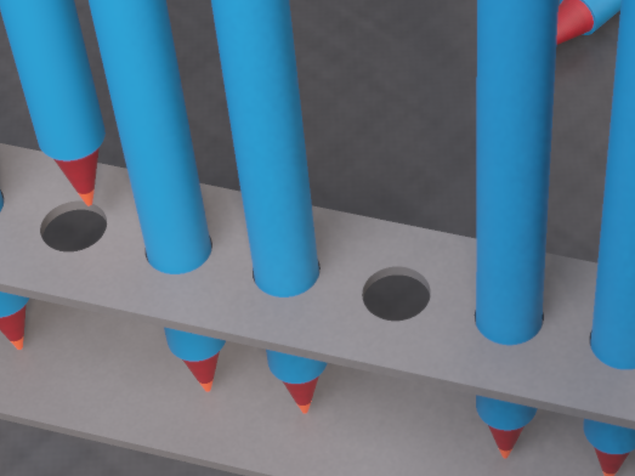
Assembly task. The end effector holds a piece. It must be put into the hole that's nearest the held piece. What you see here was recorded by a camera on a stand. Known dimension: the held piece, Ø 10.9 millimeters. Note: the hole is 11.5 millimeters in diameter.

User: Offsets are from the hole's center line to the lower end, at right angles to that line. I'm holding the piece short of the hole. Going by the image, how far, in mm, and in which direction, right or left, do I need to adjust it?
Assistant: 3.5 mm, left
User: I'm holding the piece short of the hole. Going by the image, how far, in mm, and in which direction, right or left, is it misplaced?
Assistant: 3.5 mm, right
